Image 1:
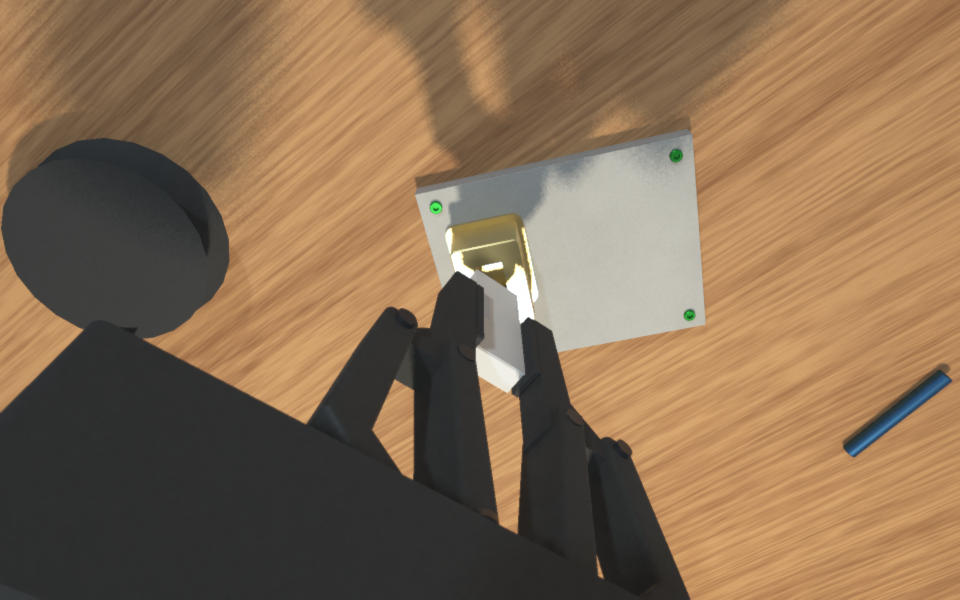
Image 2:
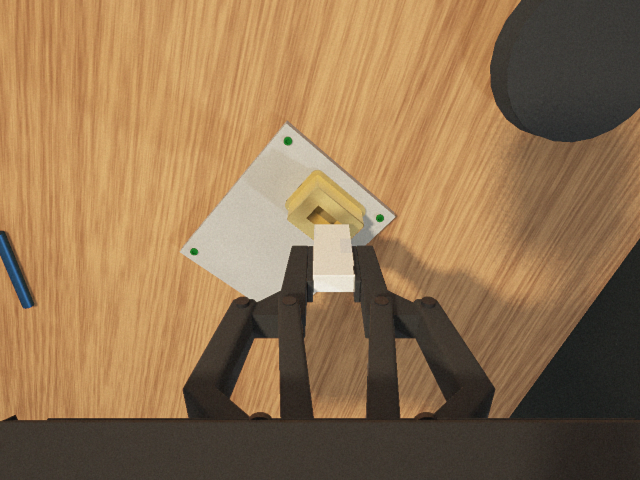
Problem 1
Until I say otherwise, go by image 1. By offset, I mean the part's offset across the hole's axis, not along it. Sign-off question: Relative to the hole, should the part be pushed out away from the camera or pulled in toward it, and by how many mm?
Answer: Out away from the camera, 2.6 mm
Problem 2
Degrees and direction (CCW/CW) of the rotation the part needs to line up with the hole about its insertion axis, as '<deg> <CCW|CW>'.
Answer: 41 CW
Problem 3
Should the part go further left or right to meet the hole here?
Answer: right
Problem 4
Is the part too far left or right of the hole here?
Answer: left
